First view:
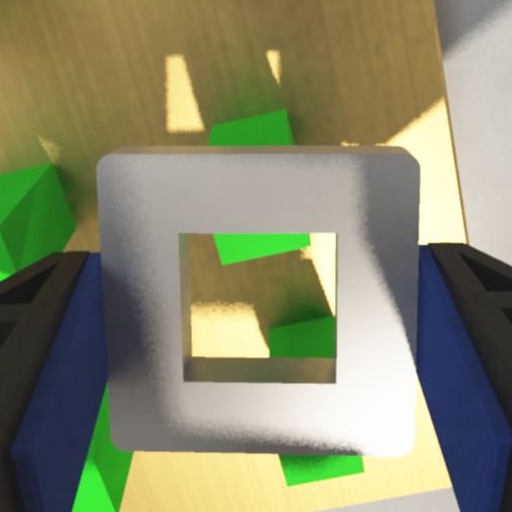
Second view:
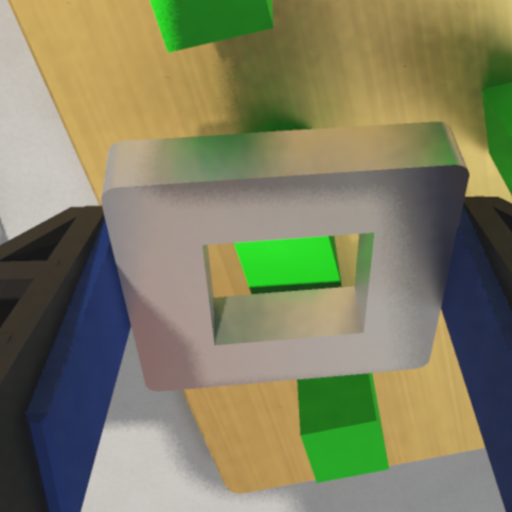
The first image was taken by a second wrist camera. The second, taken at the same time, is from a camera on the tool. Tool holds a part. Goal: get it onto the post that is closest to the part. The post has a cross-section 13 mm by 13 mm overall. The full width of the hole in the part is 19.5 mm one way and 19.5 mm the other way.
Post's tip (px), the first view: x=255, y=214
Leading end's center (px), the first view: x=262, y=289
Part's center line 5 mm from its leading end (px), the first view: x=259, y=302
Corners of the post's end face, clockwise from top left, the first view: x=198, y=182, x=291, y=161, x=311, y=246, x=222, y=265
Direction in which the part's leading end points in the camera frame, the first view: [0.05, -0.17, 0.98]
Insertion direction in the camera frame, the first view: [0.00, -0.35, 0.94]
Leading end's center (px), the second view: x=284, y=245
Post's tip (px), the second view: x=289, y=266
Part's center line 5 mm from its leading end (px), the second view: x=287, y=275
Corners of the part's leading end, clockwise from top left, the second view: x=105, y=140, x=453, y=118, x=415, y=322, x=150, y=344
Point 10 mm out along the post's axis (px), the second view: x=292, y=317
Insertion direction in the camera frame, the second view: [-0.04, -0.48, 0.88]
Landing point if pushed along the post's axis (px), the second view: x=282, y=218
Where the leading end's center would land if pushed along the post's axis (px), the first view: x=262, y=268
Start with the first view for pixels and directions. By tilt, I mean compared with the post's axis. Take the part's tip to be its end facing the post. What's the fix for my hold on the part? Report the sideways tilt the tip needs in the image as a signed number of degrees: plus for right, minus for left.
-3°
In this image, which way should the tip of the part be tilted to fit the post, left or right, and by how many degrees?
Left, 3 degrees
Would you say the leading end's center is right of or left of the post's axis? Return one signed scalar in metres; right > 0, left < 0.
+0.001
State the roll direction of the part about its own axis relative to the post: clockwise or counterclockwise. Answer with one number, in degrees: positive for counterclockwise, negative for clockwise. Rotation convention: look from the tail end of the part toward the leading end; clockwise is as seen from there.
-12
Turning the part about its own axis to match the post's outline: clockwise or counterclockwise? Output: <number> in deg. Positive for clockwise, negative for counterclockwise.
-12
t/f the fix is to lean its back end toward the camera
false
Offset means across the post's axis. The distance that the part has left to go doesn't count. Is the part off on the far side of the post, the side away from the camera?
Yes
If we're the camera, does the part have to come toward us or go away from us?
toward us
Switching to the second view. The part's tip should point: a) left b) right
b
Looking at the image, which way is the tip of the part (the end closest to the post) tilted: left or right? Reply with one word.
left
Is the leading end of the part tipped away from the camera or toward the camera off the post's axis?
Toward
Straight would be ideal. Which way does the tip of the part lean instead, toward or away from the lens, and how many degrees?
Toward the lens, 11°
